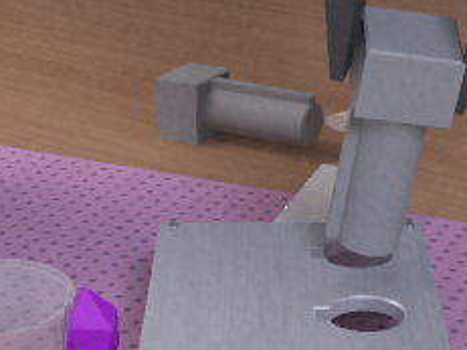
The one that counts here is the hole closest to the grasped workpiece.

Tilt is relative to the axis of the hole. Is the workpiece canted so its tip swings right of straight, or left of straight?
Left
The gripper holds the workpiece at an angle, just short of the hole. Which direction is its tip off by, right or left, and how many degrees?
Left, 9 degrees
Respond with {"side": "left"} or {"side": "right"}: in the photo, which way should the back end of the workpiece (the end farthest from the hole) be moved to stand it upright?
{"side": "left"}
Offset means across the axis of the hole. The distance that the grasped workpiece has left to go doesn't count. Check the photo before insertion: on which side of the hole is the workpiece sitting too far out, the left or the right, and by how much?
The right, 3.6 mm
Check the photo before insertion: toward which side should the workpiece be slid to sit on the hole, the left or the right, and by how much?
The left, 3.6 mm
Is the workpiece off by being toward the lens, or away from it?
Toward the lens, 12.6 mm.
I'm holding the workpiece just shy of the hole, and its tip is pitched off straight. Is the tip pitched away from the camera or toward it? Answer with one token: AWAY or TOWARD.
AWAY
